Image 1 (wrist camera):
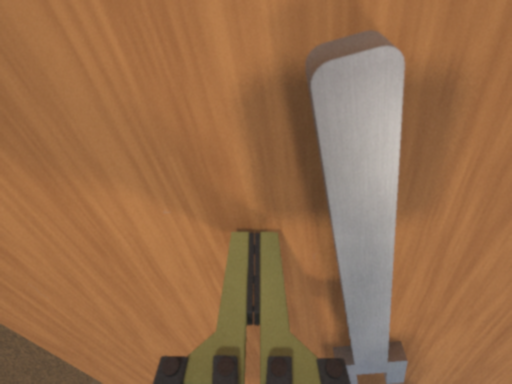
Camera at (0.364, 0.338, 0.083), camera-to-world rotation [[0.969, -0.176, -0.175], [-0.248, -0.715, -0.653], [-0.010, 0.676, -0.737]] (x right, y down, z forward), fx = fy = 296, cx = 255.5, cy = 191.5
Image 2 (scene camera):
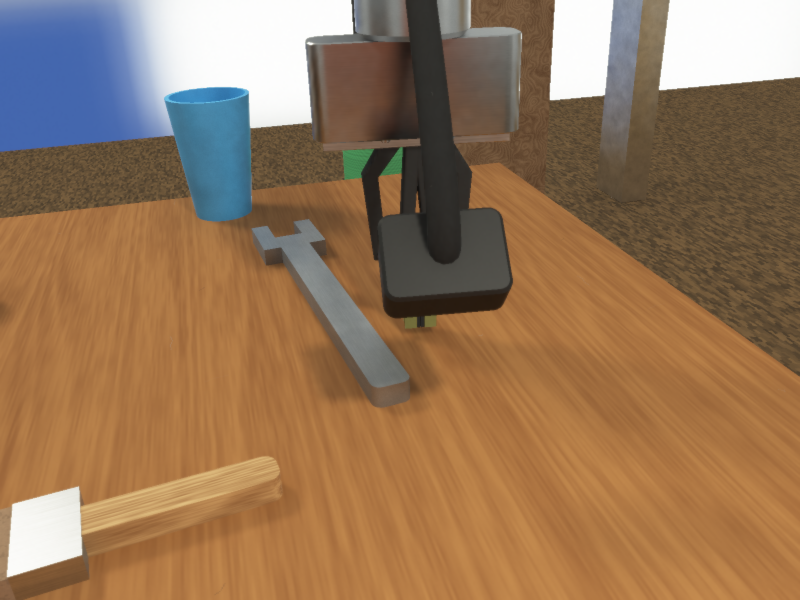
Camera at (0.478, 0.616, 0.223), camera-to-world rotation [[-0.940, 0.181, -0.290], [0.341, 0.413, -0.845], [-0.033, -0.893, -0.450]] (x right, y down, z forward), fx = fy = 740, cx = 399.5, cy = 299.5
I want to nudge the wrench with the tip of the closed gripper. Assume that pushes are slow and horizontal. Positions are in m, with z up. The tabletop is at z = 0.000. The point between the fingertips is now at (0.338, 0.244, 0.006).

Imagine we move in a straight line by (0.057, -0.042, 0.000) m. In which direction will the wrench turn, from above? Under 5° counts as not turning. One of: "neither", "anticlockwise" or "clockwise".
clockwise
